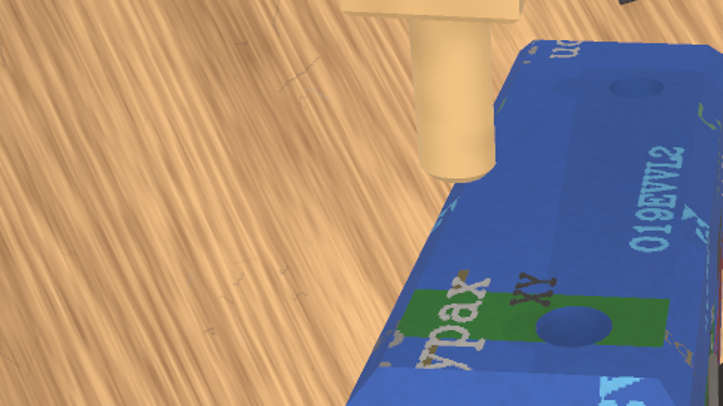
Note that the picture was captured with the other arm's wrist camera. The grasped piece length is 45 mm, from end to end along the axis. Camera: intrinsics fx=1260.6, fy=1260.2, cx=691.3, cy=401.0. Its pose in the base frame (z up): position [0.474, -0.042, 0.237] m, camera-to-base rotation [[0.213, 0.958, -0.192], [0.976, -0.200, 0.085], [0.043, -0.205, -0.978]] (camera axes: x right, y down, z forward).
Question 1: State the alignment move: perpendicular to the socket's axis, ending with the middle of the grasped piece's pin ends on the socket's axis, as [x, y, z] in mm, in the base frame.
[2.6, 7.9, 1.0]
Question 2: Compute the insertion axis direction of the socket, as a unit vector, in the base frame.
[0.67, -0.12, -0.74]
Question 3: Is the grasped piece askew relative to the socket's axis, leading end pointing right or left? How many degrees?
Left, 3°
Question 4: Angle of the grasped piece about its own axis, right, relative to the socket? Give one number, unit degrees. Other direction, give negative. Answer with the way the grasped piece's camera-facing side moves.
4
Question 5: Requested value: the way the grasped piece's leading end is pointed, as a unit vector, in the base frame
[0.65, -0.16, -0.74]
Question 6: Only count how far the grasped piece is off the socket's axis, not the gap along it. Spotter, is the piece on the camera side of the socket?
No
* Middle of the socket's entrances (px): (610, 186)
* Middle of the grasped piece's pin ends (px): (496, 50)
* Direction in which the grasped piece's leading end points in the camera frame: [-0.05, 0.81, 0.58]
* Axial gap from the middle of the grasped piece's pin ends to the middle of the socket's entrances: 10.7 mm
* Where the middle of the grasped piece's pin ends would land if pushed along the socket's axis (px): (507, 179)
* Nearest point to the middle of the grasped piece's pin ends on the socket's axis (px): (606, 55)
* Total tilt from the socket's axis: 3°
